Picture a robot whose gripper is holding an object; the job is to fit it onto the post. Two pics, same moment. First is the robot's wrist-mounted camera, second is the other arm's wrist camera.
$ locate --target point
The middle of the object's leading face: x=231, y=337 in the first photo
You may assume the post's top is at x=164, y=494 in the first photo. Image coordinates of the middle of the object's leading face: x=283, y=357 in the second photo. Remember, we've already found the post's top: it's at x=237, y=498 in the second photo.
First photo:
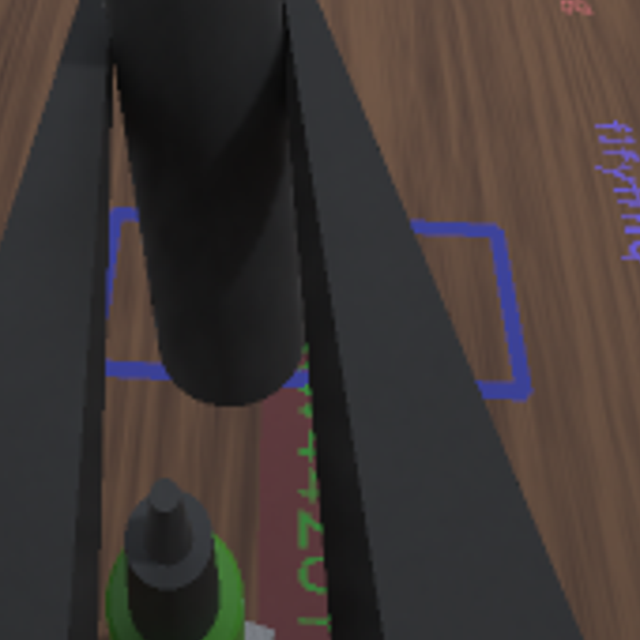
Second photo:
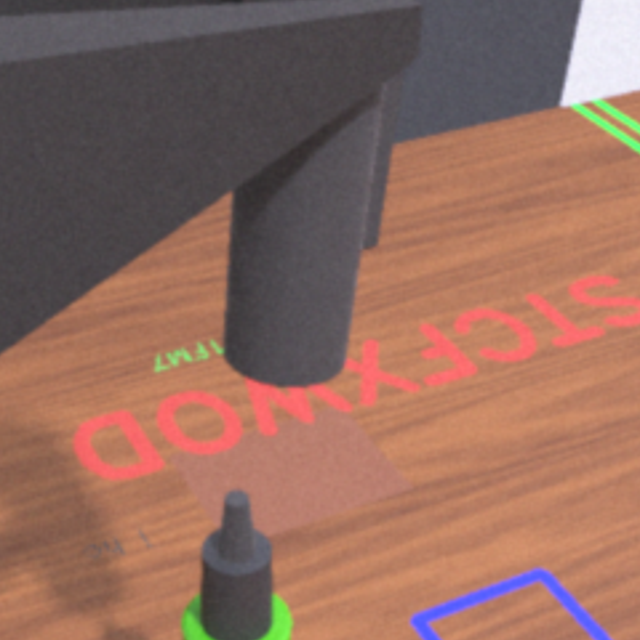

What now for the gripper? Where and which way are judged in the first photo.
Tilt the object's top 3° right and 6° toward the camera, pivoting on its lower end. Shift the object 7.2 mm left and 1.1 mm toward the camera. Then slide it straight on.
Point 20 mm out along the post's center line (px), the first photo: x=154, y=386
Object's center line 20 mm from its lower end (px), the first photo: x=213, y=175
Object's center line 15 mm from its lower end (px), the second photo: x=297, y=219
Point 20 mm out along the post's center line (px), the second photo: x=237, y=364
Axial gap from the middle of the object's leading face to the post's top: 24.8 mm
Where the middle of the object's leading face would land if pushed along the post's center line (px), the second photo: x=277, y=527
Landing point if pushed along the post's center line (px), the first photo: x=235, y=477
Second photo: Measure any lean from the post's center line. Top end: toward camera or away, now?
away
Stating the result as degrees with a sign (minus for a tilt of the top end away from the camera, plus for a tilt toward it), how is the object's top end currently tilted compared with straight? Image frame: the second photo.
-6°
